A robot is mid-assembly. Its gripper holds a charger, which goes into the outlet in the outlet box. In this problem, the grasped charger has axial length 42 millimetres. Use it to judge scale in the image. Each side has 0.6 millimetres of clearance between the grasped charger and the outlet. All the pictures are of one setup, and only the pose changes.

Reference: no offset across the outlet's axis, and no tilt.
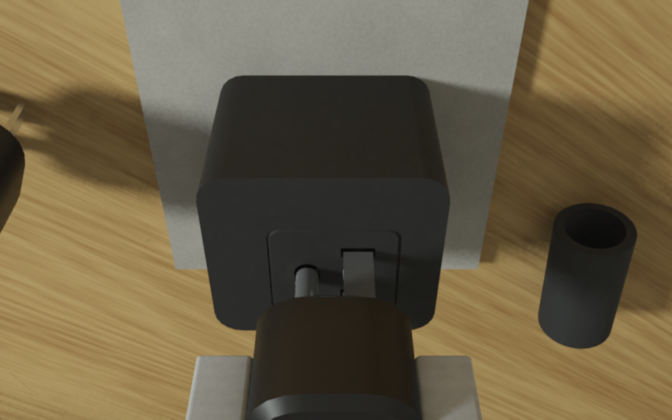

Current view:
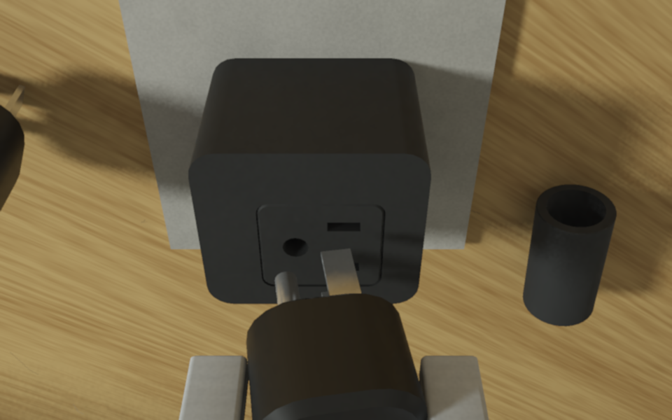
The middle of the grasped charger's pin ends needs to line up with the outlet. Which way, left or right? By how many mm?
1.8 mm right
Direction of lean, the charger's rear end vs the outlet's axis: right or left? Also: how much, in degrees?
9° right
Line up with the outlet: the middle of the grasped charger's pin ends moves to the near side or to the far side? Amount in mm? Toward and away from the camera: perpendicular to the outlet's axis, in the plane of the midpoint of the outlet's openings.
0.2 mm to the far side
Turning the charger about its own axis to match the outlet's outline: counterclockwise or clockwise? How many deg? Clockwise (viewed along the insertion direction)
0°
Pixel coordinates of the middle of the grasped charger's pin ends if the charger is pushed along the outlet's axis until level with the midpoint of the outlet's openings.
[313, 246]

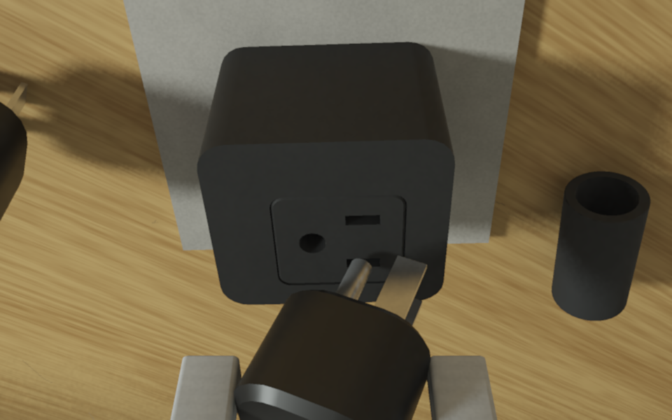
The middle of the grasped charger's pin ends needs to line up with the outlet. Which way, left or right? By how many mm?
10.2 mm left
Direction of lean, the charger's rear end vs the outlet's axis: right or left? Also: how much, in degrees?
24° left
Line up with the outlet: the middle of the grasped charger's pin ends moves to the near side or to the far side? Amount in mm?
4.7 mm to the near side
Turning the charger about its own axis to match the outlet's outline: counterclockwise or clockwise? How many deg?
2° counterclockwise
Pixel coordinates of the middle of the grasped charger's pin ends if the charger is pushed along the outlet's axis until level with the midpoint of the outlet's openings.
[386, 256]

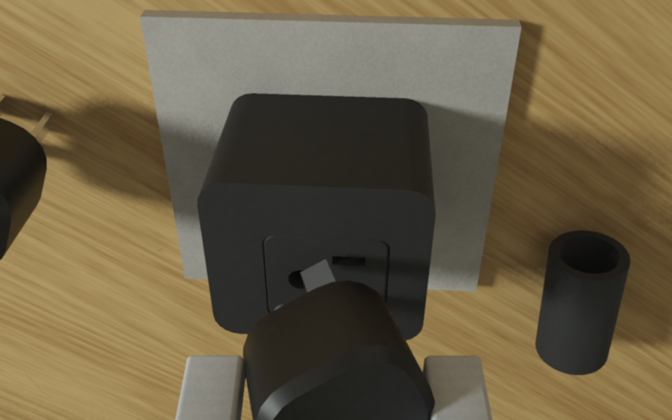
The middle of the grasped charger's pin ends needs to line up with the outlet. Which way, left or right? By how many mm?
3.9 mm right
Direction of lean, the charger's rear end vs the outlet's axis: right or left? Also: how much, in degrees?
14° right
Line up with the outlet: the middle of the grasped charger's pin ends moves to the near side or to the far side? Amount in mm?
0.5 mm to the near side
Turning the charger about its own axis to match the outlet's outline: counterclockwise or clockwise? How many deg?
25° clockwise
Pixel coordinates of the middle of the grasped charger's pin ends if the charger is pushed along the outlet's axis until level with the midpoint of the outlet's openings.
[309, 280]

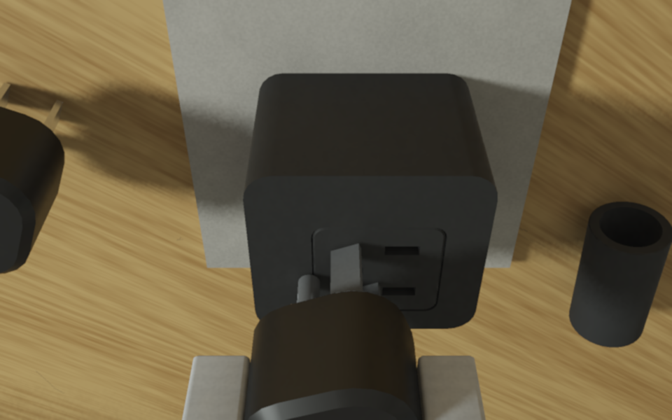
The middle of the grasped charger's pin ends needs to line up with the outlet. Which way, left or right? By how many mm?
9.5 mm right
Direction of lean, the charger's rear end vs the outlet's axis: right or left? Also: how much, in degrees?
0°
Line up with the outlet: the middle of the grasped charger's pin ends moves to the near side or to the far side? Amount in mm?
0.2 mm to the near side
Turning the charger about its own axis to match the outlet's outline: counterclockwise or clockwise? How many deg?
21° clockwise
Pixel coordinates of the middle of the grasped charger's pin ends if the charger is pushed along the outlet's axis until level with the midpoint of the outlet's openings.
[333, 273]

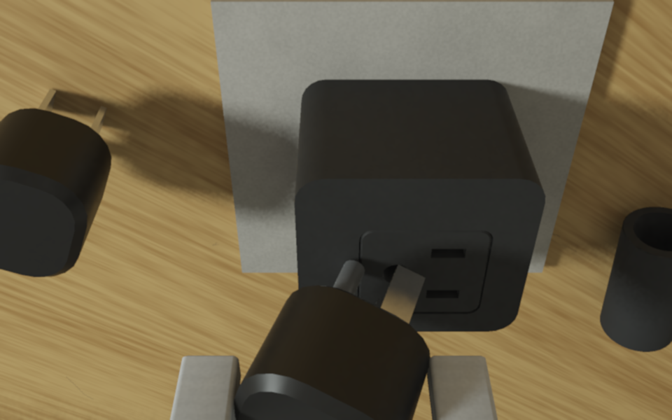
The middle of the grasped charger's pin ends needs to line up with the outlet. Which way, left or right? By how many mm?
9.5 mm right
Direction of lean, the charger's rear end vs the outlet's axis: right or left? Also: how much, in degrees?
20° left
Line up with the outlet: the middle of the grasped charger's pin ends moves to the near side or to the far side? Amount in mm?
2.5 mm to the far side
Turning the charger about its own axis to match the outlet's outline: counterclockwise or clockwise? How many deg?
18° counterclockwise
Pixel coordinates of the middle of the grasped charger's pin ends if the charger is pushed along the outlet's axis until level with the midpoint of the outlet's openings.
[378, 270]
